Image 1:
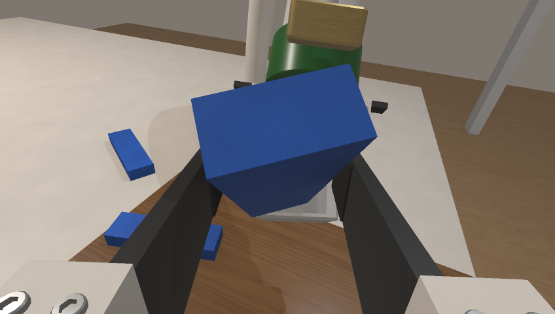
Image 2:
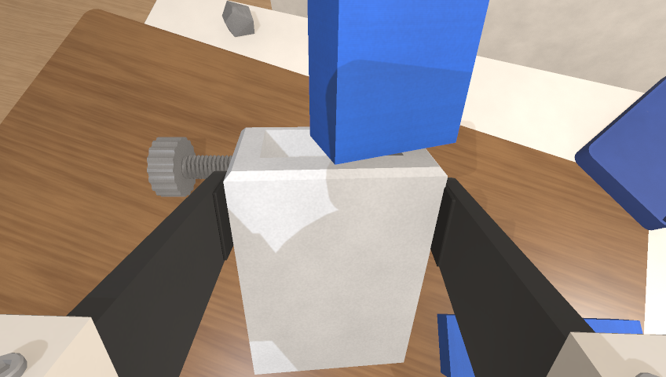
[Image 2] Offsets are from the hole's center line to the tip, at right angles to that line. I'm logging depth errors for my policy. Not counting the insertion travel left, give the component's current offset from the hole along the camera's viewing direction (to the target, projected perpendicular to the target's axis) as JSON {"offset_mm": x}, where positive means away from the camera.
{"offset_mm": 3}

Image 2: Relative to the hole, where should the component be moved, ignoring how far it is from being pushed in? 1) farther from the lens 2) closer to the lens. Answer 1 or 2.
2

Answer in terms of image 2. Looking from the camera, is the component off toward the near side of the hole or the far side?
Far side

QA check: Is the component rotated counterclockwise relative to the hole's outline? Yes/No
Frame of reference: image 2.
Yes

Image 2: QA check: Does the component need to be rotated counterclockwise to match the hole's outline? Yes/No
No

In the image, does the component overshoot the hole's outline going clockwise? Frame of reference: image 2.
No.

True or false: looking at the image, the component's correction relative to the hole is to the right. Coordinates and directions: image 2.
False

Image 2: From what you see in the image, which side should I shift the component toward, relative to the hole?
The left

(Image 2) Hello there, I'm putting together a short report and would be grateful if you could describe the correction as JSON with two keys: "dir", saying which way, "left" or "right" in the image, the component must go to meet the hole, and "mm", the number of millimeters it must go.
{"dir": "left", "mm": 17}

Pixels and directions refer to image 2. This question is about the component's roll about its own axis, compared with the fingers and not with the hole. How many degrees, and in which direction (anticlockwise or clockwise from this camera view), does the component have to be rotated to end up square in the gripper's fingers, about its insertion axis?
17°, clockwise

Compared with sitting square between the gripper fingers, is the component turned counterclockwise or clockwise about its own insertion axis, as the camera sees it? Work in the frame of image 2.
Counterclockwise
